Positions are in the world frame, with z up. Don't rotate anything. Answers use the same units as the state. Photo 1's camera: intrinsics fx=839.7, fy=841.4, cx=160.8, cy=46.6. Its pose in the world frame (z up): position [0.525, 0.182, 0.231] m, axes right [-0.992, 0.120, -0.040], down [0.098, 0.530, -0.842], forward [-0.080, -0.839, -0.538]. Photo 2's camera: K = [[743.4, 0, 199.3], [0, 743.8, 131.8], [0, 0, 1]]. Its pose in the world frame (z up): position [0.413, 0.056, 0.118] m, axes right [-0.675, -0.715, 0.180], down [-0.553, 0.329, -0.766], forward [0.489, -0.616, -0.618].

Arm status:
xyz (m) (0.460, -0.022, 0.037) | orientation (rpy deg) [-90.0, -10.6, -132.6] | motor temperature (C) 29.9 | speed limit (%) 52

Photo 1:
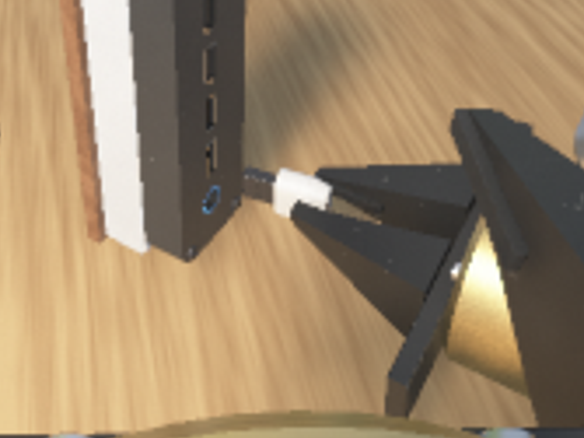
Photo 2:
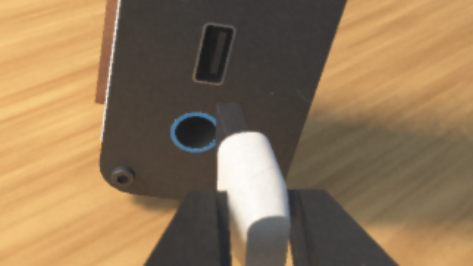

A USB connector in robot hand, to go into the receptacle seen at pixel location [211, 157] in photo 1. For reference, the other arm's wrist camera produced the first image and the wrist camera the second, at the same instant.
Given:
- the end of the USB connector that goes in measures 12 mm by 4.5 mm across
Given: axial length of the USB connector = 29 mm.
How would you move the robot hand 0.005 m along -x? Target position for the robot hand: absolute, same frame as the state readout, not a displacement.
(0.455, -0.022, 0.037)
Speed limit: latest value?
52%
